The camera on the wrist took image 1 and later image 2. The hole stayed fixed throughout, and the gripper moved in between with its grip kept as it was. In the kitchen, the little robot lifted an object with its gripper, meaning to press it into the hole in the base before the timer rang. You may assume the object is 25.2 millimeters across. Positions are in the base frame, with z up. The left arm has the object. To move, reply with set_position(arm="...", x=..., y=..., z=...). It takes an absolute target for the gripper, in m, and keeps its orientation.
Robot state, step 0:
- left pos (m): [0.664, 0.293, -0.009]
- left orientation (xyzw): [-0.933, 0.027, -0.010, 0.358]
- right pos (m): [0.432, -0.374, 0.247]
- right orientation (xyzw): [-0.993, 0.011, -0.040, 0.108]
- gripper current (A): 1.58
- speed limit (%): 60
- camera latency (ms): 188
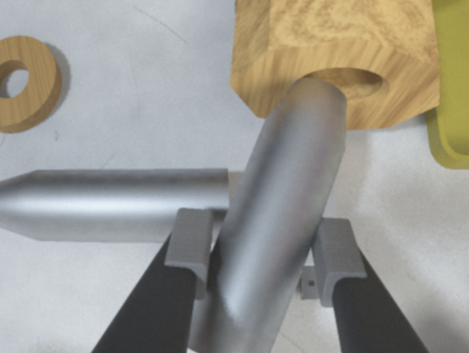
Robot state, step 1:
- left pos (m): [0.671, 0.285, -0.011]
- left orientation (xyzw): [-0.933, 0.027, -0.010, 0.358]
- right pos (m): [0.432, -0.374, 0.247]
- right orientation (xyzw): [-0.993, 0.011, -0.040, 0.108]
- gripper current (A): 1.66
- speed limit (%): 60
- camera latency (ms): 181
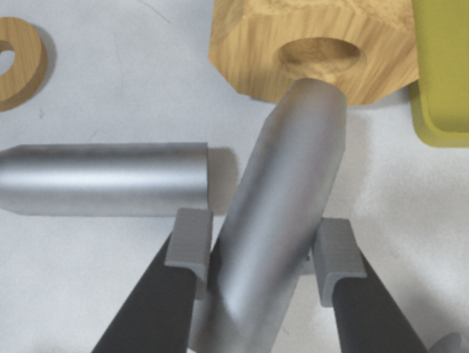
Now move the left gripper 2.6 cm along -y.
set_position(arm="left", x=0.671, y=0.259, z=-0.011)
